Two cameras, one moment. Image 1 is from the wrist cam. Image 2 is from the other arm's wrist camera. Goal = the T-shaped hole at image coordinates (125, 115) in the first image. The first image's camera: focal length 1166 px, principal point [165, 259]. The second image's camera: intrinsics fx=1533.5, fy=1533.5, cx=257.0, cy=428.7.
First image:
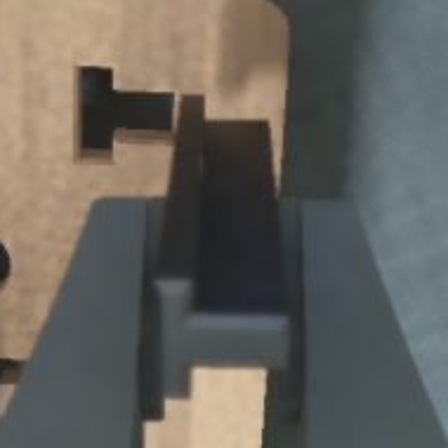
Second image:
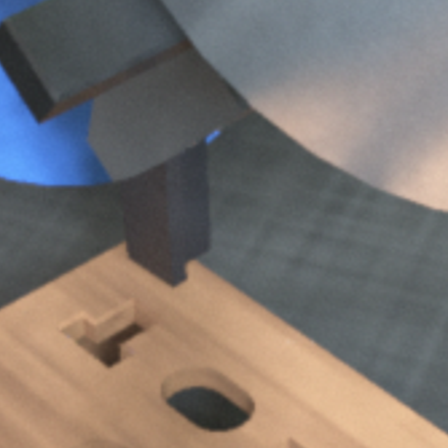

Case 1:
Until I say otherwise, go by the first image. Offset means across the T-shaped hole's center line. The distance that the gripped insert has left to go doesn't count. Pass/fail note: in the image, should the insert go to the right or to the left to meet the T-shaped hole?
To the left
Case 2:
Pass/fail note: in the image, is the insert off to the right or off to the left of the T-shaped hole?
Off to the right
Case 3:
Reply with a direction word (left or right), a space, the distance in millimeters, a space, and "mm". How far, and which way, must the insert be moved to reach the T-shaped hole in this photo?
left 12.8 mm
